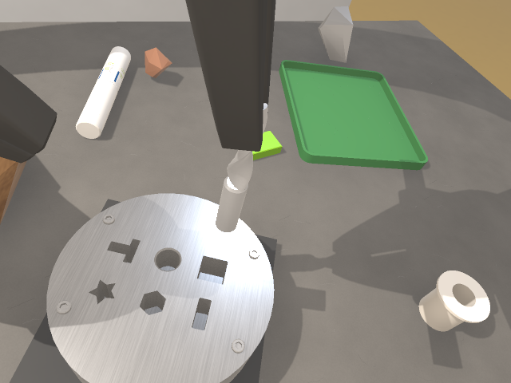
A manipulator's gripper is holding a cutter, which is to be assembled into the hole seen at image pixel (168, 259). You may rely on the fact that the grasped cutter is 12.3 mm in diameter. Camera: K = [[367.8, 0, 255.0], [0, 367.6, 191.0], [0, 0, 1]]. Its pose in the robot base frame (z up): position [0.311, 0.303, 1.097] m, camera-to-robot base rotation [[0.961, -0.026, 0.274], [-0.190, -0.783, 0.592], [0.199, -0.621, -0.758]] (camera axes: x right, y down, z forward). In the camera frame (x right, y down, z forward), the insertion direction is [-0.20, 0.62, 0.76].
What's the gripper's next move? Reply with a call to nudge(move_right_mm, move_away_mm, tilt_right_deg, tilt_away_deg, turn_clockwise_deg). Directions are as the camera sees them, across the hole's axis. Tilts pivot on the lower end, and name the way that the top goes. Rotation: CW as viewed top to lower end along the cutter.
nudge(-29.2, -18.7, 0, 0, 0)
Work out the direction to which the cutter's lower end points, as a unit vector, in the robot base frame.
[0.00, 0.00, -1.00]
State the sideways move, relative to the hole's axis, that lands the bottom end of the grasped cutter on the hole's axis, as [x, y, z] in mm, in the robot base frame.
[-32.7, -11.7, 0.0]
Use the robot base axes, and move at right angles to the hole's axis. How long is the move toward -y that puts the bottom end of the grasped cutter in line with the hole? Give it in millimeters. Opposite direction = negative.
11.7
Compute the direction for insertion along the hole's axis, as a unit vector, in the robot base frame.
[0.00, 0.00, -1.00]
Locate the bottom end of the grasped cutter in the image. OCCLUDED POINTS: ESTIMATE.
(225, 224)
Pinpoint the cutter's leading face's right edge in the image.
(234, 225)
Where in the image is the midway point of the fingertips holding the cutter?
(245, 133)
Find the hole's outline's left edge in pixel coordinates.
(155, 257)
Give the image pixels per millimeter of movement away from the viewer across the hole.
1.6
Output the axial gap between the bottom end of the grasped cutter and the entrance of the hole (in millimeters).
14.4
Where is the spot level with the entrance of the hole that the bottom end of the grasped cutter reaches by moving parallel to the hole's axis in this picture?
(222, 237)
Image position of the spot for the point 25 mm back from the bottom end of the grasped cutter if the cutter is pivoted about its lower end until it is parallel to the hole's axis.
(232, 198)
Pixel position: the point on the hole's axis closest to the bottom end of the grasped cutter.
(168, 246)
